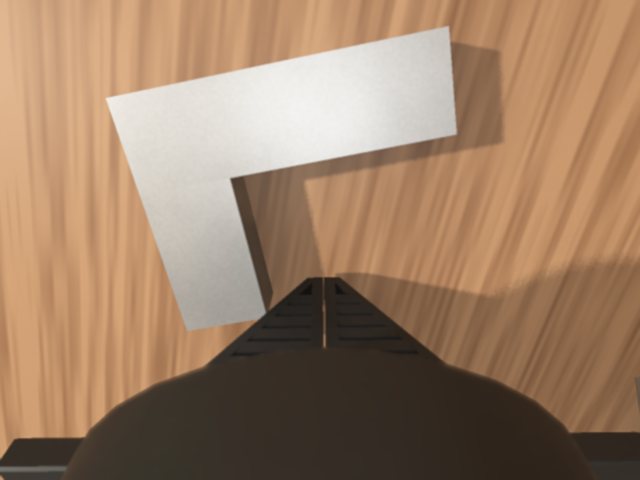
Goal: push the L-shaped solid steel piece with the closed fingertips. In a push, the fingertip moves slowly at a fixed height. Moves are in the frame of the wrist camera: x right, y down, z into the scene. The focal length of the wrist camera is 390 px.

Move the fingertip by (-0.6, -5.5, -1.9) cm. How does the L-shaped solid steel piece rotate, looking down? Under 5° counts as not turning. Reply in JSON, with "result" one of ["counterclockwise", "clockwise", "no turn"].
{"result": "counterclockwise"}
